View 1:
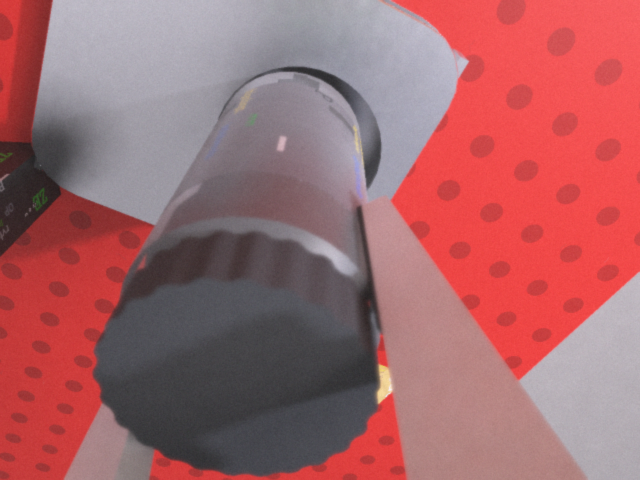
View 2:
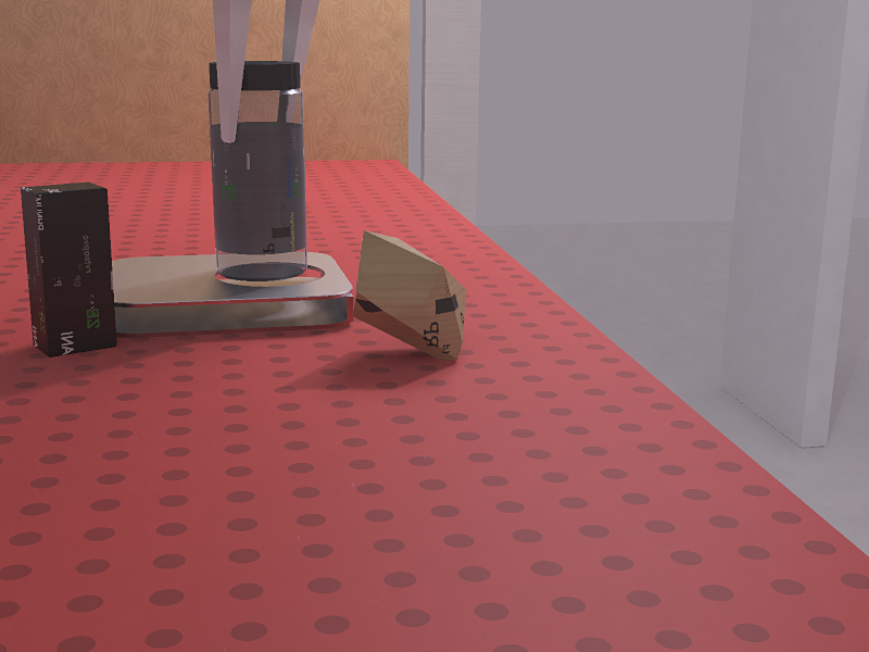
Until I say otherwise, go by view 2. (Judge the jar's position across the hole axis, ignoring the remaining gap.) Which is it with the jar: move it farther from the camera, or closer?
Move it closer to the camera, 2.1 mm.
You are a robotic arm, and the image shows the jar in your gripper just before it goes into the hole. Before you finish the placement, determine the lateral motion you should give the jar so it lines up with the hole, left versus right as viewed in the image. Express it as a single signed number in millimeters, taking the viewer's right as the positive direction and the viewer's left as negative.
+3.9 mm
